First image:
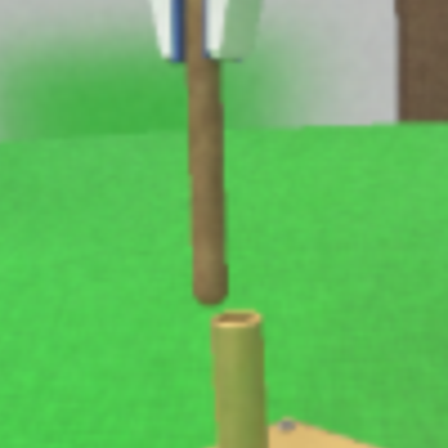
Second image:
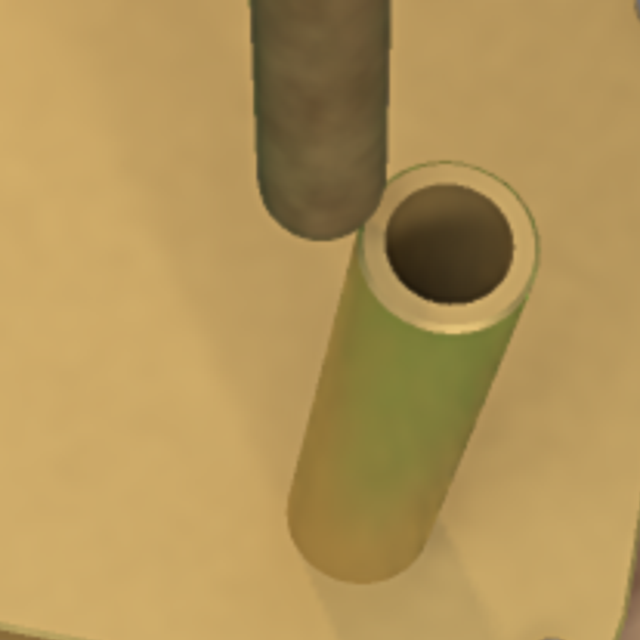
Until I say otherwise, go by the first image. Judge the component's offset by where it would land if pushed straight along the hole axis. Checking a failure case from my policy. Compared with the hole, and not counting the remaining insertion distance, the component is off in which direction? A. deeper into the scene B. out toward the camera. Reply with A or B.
A
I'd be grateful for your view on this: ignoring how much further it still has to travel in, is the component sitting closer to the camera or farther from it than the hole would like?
farther
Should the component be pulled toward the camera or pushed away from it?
pulled
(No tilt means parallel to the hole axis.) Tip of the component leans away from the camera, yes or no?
No
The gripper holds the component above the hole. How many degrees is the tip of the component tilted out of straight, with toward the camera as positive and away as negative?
+11°
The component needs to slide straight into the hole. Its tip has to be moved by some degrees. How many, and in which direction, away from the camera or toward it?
11 degrees, away from the camera.
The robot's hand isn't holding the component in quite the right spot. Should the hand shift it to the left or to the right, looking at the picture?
It should shift it to the right.
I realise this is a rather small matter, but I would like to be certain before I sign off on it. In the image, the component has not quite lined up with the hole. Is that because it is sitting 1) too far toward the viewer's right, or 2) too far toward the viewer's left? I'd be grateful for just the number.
2
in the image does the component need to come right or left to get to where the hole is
right
